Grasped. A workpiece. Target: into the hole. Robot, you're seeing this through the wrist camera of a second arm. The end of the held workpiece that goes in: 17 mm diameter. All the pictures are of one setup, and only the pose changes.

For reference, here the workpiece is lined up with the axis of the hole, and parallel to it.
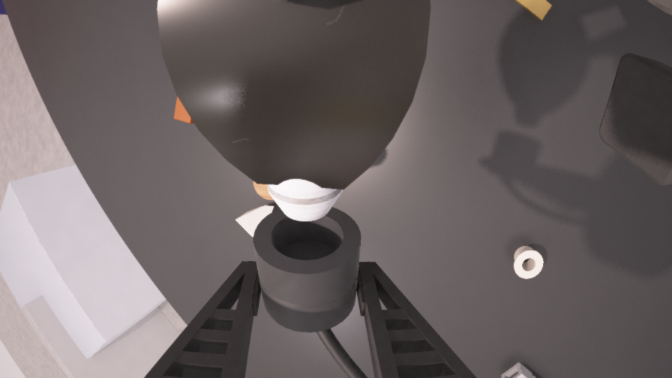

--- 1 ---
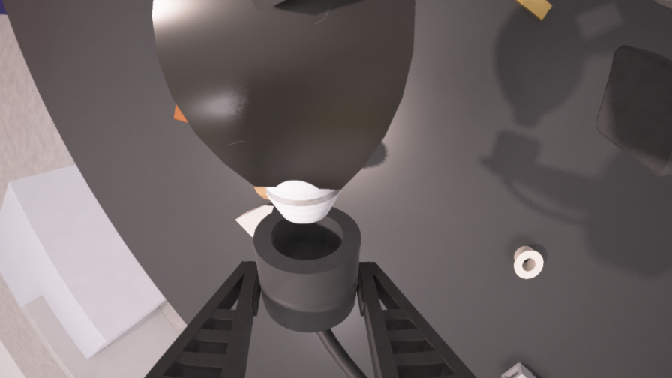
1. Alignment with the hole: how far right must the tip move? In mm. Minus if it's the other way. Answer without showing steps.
0.2
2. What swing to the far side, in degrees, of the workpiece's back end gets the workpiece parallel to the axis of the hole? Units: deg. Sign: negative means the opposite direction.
-2.2
